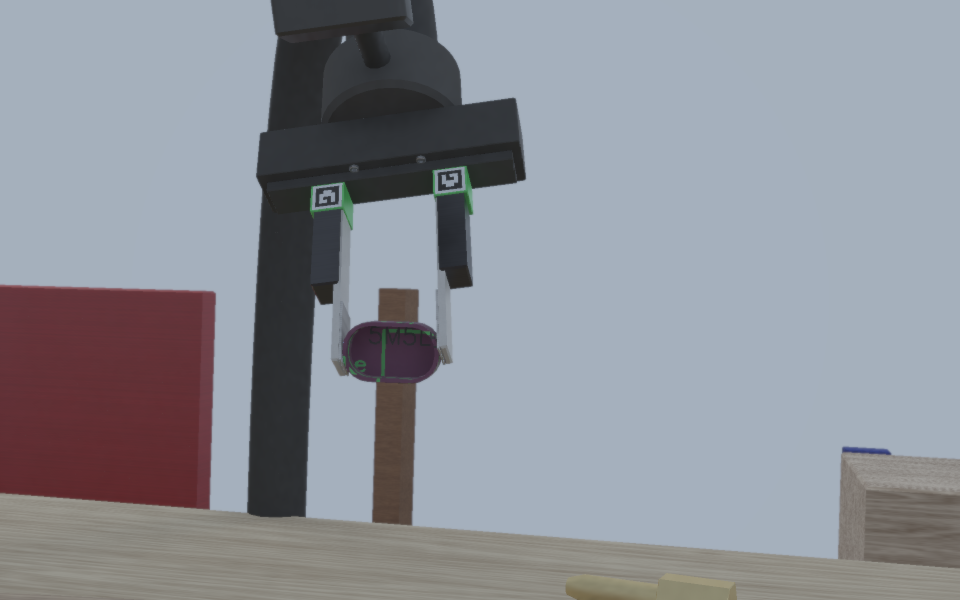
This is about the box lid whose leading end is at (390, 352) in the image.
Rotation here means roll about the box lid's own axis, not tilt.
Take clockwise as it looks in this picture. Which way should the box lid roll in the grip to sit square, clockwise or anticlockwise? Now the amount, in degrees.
9° anticlockwise
